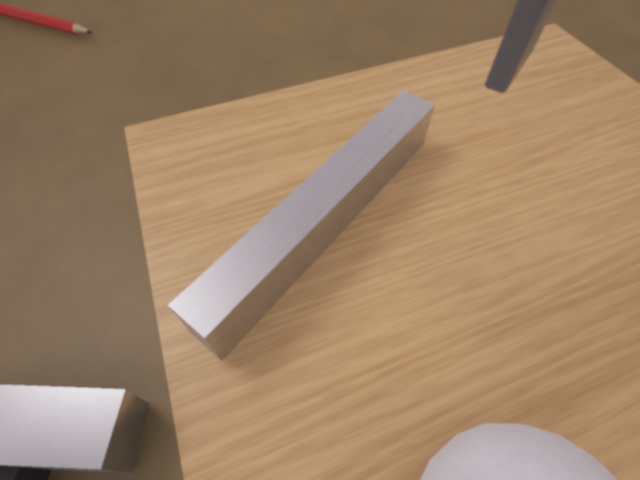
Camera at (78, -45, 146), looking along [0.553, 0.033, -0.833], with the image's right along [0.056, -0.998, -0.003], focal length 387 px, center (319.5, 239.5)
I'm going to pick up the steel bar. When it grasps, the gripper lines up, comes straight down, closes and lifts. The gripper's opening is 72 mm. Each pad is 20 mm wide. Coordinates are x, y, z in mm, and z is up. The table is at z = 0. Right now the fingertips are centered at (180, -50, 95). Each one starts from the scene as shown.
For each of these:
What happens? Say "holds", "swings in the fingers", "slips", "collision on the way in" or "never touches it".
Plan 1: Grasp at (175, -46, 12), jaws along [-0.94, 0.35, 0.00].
collision on the way in
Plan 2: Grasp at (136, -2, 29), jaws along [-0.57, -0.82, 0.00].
never touches it
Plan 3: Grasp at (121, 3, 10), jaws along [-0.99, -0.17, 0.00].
slips
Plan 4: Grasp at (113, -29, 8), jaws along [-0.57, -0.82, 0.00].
collision on the way in
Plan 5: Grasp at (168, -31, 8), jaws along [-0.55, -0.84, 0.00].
holds
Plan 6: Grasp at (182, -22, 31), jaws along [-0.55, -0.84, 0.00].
never touches it
